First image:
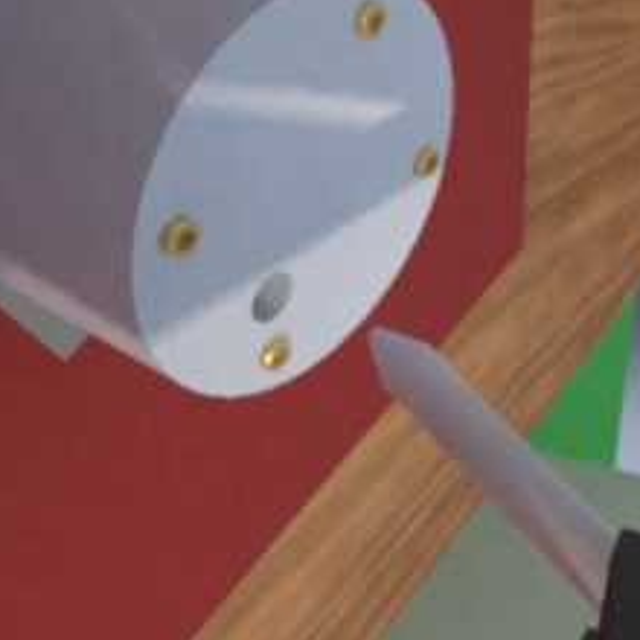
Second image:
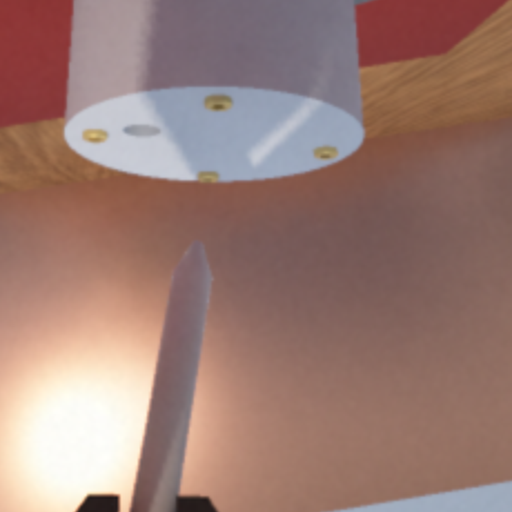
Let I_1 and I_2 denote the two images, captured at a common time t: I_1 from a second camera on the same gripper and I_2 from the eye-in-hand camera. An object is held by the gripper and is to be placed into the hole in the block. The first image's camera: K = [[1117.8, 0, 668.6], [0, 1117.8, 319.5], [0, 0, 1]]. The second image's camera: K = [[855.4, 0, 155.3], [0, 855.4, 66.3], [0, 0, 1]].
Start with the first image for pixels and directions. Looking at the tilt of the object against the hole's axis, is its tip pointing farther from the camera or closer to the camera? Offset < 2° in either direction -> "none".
Farther
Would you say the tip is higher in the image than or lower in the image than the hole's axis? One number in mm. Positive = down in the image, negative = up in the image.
-2.5
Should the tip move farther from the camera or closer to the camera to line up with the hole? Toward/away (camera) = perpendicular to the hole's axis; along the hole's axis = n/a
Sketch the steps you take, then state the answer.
The first image: tip at (374, 333), hole at (272, 297)
The second image: tip at (197, 243), hole at (141, 130)
Let g be the gap along the axis, d the offset away from the first image's camera, and s the offset downward in the first image
s ≈ -2.5 mm
In the first image it looks 14.8 mm out along the axis: 0.84 g + 0.54 d = 14.8
In the second image it looks 13.2 mm across the axis (right is positive): -0.53 d - 0.85 s = 13.2
Solving: g = 31.1 mm, d = -20.9 mm
Answer: Farther
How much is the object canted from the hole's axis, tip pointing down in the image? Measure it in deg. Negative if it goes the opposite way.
-15
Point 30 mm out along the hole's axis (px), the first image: (415, 373)
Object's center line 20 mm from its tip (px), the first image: (459, 421)
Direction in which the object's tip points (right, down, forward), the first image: [-0.69, -0.60, 0.39]
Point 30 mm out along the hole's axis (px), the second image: (137, 250)
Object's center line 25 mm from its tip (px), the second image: (179, 354)
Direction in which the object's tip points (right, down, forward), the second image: [0.18, -0.78, 0.60]
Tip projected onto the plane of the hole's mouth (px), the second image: (198, 110)
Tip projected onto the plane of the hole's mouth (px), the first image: (211, 248)
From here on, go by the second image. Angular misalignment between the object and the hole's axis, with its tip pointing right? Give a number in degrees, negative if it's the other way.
9
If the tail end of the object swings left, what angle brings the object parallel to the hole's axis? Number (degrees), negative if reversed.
-9
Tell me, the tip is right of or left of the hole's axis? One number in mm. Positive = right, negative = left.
13.7
